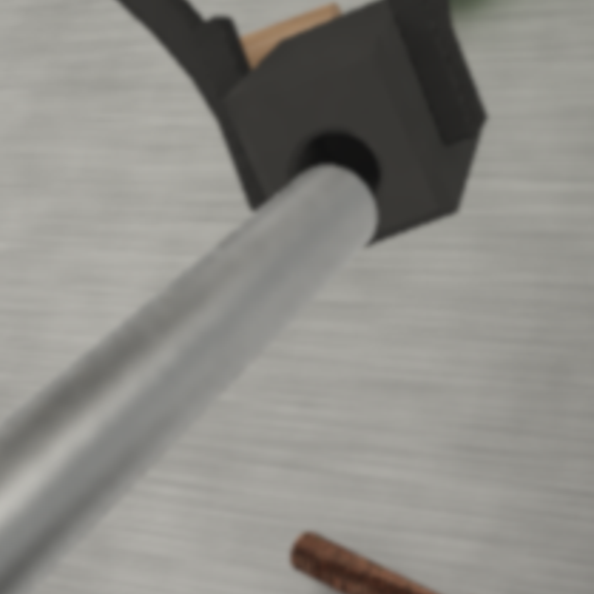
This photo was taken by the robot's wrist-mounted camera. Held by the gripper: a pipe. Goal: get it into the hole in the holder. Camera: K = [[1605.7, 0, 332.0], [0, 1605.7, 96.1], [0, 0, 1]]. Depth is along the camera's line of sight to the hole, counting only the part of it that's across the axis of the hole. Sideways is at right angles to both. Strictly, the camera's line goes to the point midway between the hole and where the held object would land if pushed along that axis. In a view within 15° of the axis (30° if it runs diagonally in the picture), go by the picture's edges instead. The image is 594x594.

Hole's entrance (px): (336, 175)
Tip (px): (331, 212)
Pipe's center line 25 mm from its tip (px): (265, 272)
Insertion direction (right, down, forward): [0.16, -0.23, 0.96]
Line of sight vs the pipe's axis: 26.9°
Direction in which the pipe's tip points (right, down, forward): [0.33, -0.24, 0.91]
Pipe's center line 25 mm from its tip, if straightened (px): (298, 271)
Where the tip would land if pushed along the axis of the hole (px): (360, 158)
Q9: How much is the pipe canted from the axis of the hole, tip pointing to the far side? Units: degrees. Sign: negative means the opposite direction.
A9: -5.7
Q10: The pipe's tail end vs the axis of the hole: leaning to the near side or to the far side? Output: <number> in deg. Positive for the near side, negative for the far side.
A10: -5.7
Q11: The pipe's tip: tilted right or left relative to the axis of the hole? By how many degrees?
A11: 8.2° right
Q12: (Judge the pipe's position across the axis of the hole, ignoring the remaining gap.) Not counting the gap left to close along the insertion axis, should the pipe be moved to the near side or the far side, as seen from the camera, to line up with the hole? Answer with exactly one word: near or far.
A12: far
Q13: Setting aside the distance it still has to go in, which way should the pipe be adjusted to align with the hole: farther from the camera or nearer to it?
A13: Farther
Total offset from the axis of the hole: 5 mm
